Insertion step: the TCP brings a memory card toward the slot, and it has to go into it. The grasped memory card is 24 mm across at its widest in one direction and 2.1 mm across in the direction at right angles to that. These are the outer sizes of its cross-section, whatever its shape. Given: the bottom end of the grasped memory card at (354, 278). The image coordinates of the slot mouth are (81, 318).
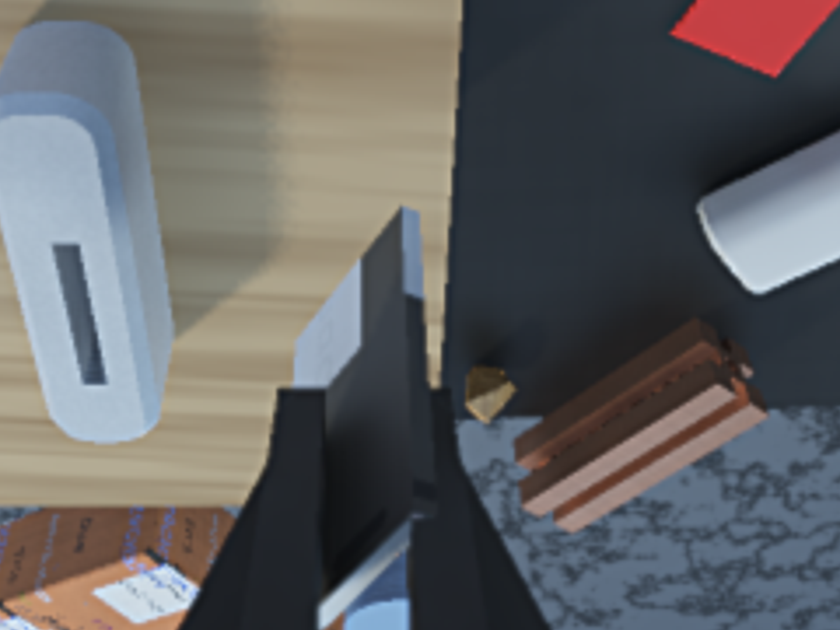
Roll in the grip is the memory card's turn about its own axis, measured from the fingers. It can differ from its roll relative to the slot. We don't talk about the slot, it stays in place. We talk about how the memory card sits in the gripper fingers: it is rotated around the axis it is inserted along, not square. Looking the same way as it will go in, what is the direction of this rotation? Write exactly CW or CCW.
CW
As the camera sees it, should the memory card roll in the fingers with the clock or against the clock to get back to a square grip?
against the clock
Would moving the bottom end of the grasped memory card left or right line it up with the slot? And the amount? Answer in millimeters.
29 mm left
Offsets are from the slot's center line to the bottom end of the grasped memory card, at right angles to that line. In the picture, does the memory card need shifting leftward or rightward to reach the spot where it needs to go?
It needs shifting leftward.
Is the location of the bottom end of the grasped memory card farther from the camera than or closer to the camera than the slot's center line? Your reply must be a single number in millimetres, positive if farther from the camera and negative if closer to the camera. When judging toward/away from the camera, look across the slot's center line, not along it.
-18
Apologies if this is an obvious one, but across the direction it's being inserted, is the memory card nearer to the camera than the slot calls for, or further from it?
nearer
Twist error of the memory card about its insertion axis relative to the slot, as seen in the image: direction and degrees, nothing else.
clockwise 28°
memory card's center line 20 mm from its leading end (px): (353, 452)
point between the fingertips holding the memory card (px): (364, 406)
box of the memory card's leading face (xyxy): [295, 203, 419, 345]
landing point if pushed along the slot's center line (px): (355, 243)
